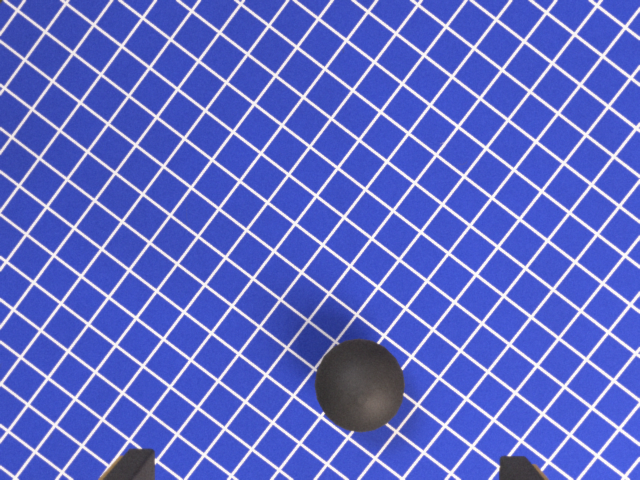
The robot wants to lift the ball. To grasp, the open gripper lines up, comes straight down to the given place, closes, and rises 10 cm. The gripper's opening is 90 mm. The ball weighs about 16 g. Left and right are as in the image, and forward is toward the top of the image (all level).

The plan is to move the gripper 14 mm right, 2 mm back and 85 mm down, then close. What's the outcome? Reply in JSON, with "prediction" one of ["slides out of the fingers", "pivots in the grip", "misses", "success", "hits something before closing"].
{"prediction": "success"}

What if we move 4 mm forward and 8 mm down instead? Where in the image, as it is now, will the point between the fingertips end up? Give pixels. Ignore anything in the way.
(326, 448)
